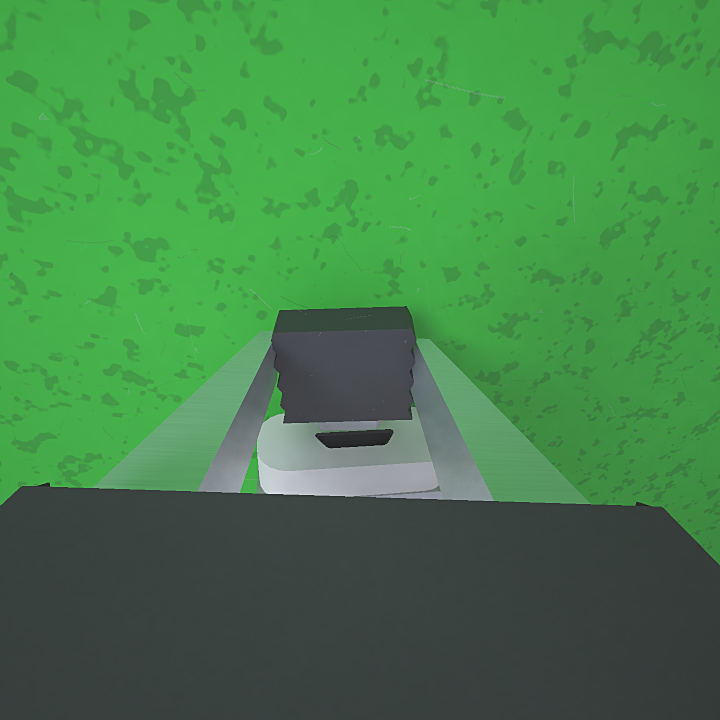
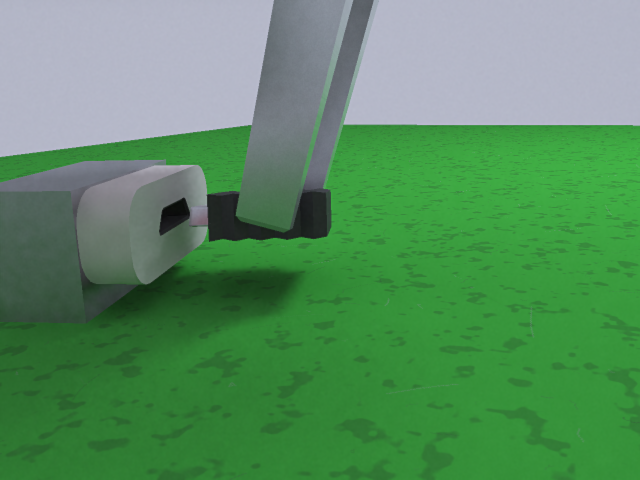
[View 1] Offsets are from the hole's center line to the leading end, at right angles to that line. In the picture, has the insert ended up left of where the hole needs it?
Yes
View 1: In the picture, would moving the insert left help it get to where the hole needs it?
No
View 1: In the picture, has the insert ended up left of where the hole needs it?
Yes
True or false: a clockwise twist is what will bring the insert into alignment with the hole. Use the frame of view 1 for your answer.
False
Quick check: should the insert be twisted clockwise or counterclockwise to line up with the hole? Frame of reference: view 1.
counterclockwise
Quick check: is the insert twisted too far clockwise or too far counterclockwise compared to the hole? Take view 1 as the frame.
clockwise
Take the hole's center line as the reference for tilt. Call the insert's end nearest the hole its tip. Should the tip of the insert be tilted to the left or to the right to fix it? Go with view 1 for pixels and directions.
The tip should be tilted to the left.
